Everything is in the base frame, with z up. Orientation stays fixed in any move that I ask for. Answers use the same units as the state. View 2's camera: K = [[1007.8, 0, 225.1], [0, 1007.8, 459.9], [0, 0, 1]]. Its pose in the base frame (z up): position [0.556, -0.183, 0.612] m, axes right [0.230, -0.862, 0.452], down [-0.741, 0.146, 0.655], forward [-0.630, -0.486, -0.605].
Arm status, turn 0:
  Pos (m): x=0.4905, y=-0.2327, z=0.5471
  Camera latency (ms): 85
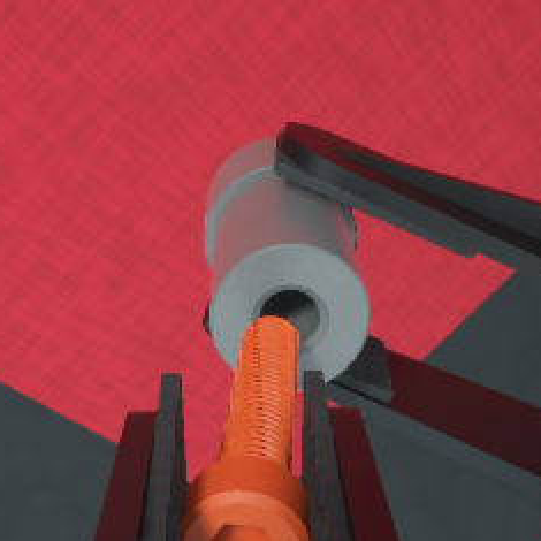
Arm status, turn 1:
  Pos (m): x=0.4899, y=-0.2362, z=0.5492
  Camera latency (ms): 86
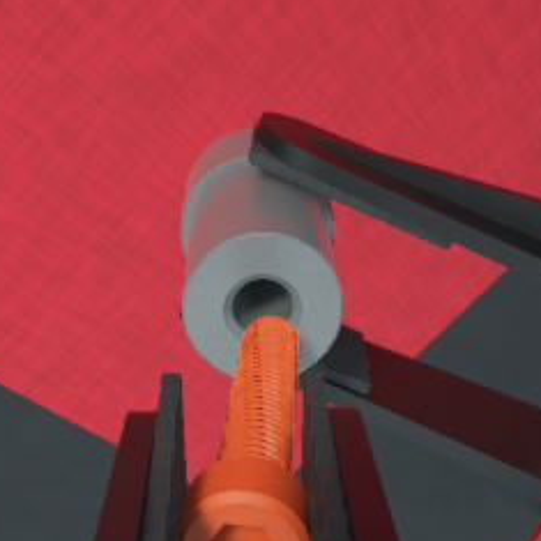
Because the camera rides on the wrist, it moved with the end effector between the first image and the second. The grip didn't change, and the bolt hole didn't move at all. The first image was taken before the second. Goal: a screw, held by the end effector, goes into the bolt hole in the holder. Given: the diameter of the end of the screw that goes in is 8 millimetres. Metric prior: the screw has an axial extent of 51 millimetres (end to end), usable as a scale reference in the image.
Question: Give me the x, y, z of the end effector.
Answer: x=0.4899, y=-0.2362, z=0.5492
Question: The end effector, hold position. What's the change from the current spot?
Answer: x=0.0000, y=0.0000, z=0.0000
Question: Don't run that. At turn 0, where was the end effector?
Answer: x=0.4905, y=-0.2327, z=0.5471
